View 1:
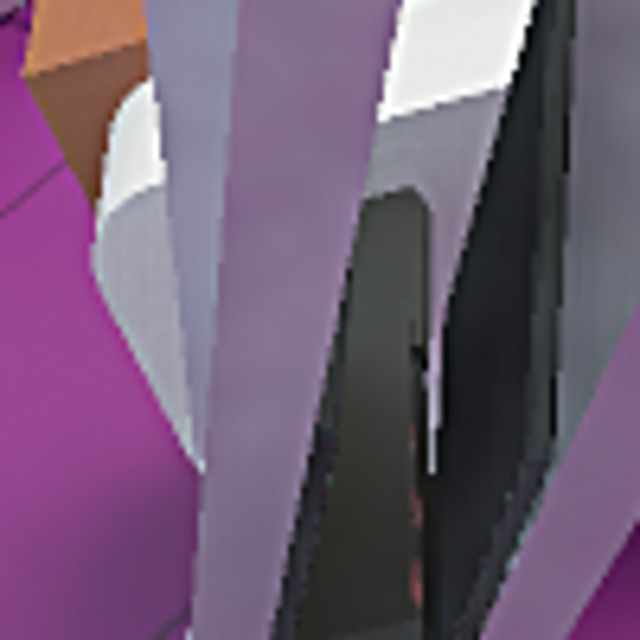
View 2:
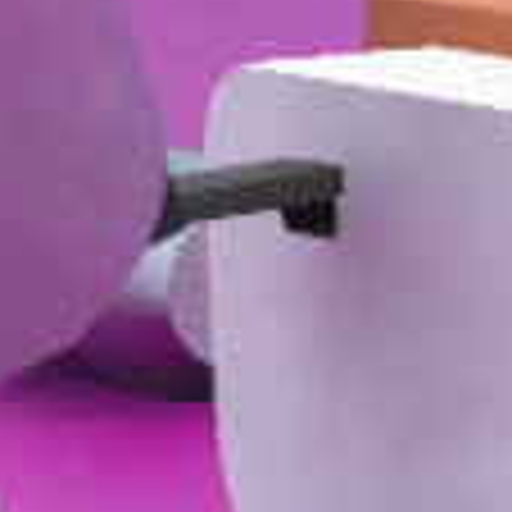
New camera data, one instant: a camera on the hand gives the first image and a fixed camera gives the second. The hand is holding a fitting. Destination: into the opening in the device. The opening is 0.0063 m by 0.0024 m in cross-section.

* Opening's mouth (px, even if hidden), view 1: (317, 245)
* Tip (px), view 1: (377, 205)
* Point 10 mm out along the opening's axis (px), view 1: (310, 369)
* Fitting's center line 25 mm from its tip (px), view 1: (363, 569)
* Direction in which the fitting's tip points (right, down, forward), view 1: [0.07, -0.75, 0.66]
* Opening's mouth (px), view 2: (308, 211)
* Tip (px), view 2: (325, 176)
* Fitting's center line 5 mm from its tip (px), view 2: (227, 191)
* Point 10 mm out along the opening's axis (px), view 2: (114, 231)
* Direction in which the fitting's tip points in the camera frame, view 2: [0.85, -0.16, 0.51]
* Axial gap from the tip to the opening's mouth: 0.9 mm
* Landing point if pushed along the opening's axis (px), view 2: (343, 174)
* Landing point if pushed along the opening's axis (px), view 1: (377, 195)
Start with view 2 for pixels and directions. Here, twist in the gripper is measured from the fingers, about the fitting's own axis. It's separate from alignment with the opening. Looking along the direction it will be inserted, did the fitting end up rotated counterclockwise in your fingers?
Yes
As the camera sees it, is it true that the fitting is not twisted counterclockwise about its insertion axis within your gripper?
No
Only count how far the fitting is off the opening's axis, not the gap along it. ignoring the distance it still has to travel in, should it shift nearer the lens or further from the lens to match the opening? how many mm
further from the lens, 4.3 mm
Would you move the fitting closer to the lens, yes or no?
No
